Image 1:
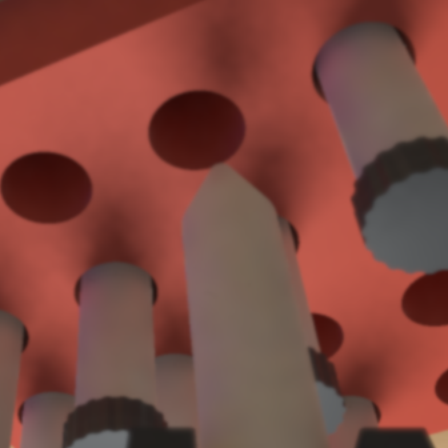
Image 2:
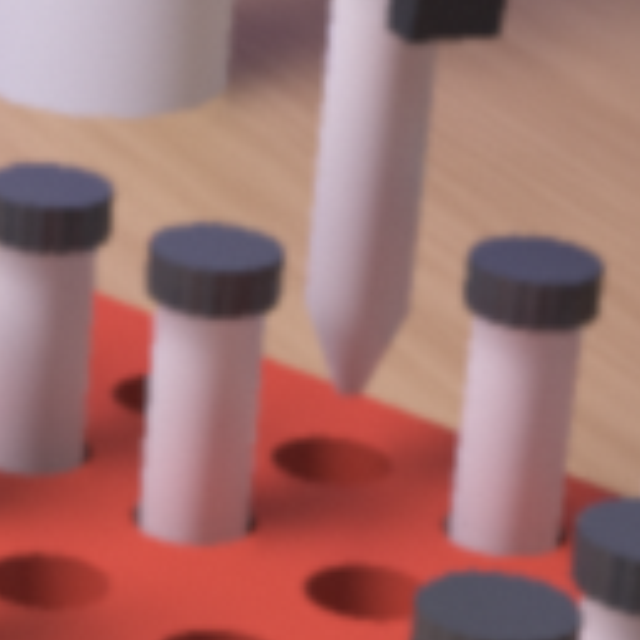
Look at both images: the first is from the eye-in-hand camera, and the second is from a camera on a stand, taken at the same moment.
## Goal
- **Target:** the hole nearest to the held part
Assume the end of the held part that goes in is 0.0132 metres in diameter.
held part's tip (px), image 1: [221, 172]
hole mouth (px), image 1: [196, 131]
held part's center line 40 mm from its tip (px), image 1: [255, 389]
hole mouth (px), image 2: [331, 461]
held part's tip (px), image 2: [348, 392]
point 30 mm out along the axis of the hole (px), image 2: [353, 240]
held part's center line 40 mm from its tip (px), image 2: [379, 90]
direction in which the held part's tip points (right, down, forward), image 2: [-0.05, 0.92, 0.40]
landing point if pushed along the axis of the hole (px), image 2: [341, 469]
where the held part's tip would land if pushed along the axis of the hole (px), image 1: [214, 131]
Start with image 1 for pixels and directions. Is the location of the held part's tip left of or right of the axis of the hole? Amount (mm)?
right, 2.8 mm
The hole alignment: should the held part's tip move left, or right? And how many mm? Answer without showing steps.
left, 2.8 mm
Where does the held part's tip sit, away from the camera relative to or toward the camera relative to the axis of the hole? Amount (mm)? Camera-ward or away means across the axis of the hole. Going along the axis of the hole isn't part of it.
away, 0.5 mm
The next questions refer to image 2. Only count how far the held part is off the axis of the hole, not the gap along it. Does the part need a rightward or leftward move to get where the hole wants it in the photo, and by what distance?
Leftward, 1.3 mm
